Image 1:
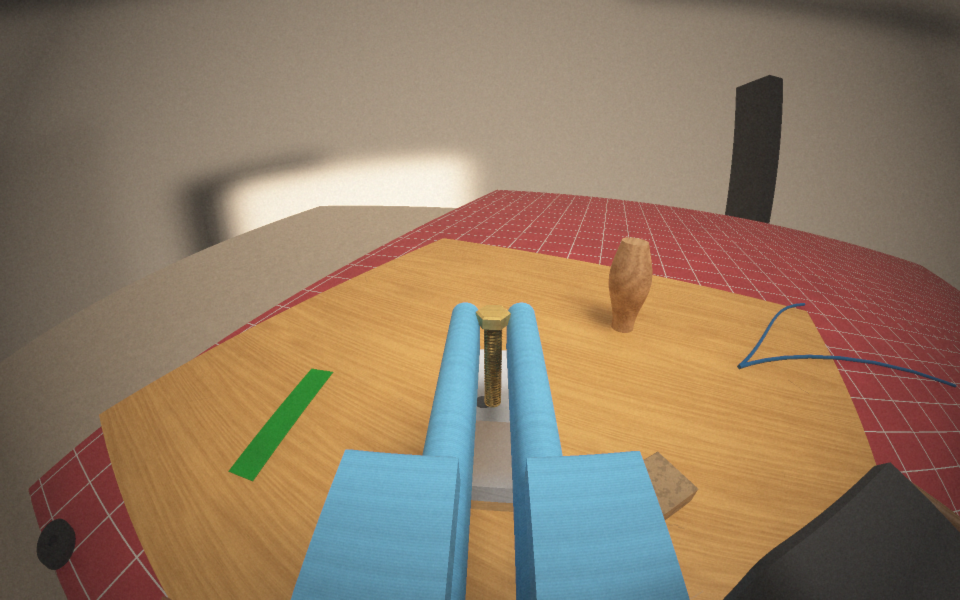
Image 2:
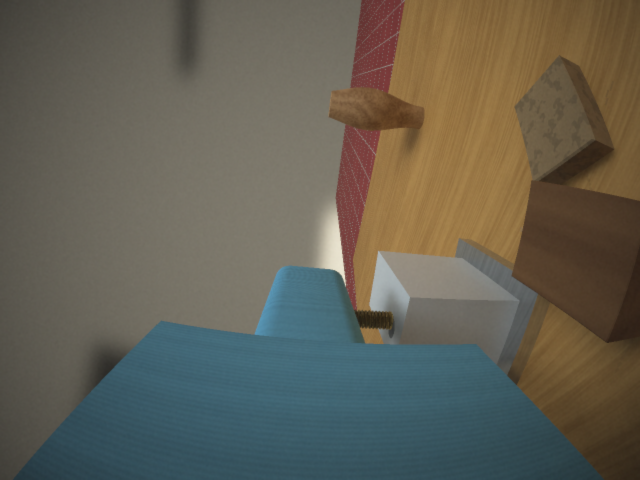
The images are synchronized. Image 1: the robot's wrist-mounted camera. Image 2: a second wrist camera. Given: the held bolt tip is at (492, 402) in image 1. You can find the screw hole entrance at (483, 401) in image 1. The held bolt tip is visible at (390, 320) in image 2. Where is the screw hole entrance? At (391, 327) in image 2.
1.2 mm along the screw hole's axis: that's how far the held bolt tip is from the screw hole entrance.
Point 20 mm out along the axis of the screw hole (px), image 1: (483, 356)
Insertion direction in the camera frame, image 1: [0.01, 0.90, 0.44]
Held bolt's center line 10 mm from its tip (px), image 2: (359, 319)
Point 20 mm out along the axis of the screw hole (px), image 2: (329, 324)
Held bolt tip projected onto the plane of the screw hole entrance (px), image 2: (394, 320)
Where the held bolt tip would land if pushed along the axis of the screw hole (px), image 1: (492, 404)

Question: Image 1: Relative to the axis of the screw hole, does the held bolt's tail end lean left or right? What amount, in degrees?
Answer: 0°

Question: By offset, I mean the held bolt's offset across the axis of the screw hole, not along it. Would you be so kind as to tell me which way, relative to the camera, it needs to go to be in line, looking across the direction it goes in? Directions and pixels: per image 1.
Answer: Away from the camera

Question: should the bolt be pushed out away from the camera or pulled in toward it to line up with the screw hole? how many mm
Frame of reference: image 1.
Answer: pushed out away from the camera, 1.7 mm

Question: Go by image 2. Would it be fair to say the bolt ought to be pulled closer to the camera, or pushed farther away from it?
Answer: pushed

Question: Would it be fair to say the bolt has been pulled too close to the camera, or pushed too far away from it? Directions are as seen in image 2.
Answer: pulled
